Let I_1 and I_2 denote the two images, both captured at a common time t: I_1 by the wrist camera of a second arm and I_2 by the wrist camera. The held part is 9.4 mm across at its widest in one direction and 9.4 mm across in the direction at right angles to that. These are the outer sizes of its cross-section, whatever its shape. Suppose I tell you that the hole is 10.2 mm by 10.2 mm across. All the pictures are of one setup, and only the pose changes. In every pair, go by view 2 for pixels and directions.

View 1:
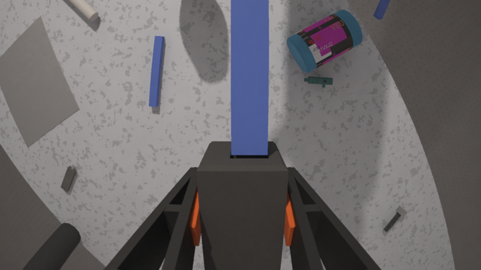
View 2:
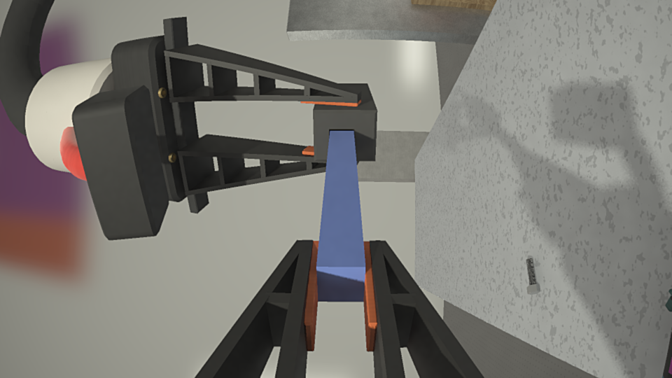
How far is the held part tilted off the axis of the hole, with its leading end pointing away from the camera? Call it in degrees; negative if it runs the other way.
0

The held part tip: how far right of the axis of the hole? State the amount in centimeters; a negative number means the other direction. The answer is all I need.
0.00

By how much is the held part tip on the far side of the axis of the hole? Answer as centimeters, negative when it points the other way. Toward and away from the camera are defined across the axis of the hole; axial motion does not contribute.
0.00
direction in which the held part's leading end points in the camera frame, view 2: [0.01, -0.46, 0.89]

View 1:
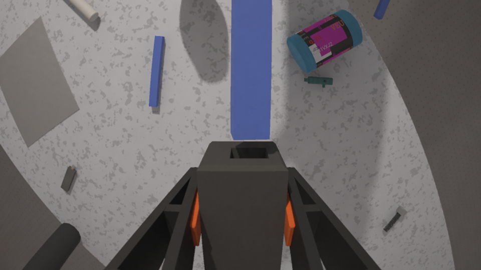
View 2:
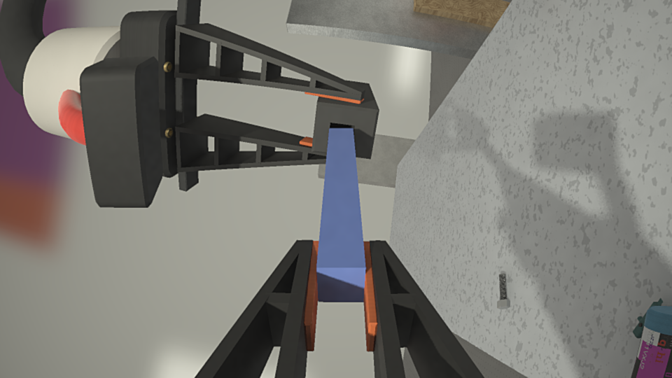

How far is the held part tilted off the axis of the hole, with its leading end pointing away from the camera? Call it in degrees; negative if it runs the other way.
-1

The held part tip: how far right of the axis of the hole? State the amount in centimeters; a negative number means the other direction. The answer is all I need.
0.00

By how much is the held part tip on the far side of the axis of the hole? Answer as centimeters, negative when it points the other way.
0.00
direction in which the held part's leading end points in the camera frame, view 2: [0.01, -0.47, 0.88]
